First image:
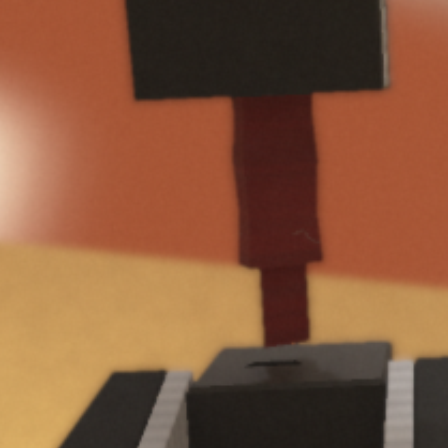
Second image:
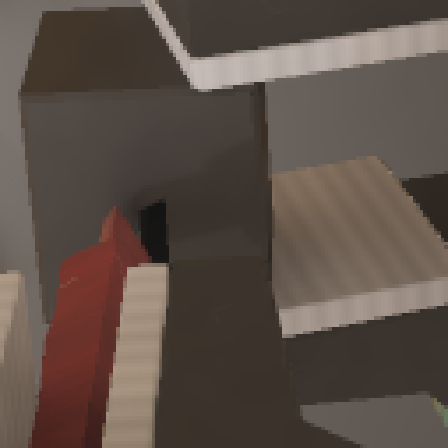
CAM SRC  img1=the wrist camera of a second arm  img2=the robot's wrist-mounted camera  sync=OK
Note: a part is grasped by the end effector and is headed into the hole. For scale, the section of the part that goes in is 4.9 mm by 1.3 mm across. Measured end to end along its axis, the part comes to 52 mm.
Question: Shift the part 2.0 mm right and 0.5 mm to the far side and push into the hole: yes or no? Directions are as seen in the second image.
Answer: No. Twist the part 25° clockwise, as seen from its back end. Then make that move, and push it straight in.
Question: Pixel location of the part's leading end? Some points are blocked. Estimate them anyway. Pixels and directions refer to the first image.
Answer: (285, 343)
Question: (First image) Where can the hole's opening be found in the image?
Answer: (274, 363)
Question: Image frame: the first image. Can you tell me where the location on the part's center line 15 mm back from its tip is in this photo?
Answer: (276, 189)
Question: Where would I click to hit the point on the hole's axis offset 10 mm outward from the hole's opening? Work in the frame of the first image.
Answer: (268, 260)
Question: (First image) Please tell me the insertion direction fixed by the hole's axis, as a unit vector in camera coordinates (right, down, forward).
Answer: [0.04, 0.99, 0.09]
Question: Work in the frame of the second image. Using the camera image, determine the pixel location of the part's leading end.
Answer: (125, 235)
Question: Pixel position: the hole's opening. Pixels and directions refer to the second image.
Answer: (154, 235)
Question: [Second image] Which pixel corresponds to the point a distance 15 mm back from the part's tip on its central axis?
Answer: (107, 349)
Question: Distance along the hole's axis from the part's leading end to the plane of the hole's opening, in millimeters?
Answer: 1.5 mm
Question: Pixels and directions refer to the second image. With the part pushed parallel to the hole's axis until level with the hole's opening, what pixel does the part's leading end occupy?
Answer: (126, 224)
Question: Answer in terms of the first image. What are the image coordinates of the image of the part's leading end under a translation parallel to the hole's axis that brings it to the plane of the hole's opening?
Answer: (286, 358)
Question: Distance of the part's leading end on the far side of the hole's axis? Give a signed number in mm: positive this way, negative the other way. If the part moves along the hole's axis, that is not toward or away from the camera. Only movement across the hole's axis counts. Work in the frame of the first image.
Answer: 1.7
